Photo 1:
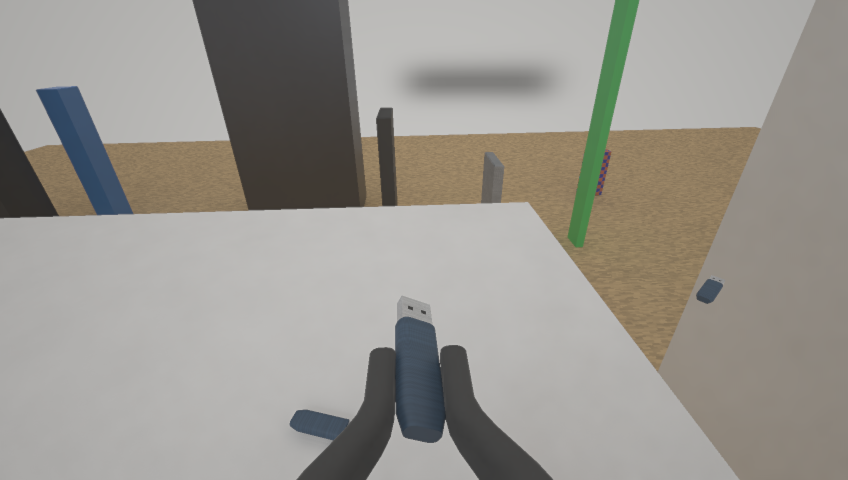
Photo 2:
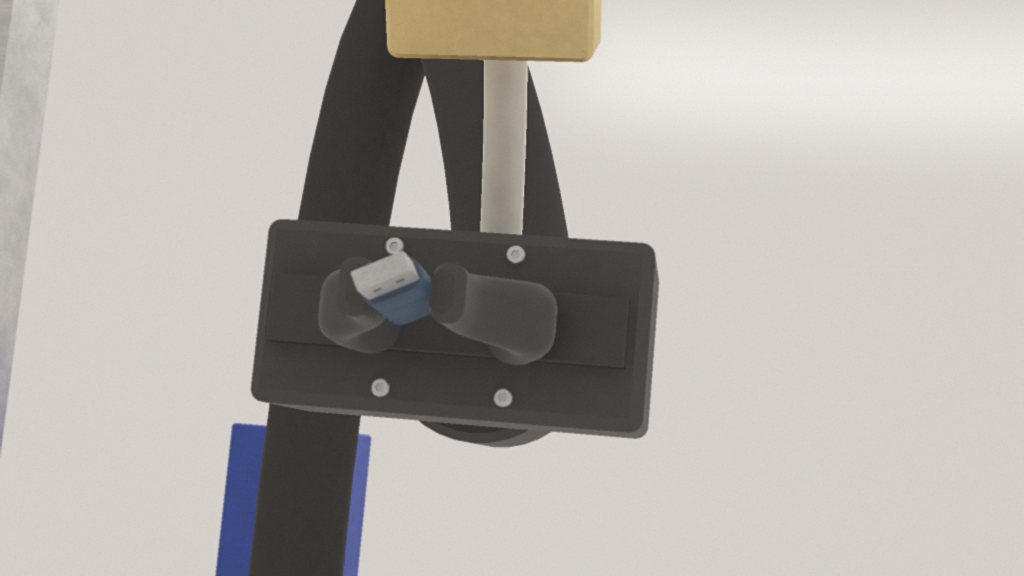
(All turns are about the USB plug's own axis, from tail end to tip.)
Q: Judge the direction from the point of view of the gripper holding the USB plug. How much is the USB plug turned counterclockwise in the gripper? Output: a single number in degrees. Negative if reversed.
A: -27
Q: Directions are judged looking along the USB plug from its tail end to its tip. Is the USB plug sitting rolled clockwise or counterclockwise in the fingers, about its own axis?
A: clockwise
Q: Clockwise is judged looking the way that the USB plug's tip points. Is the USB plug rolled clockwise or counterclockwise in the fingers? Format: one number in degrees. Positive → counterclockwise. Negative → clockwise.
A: -27
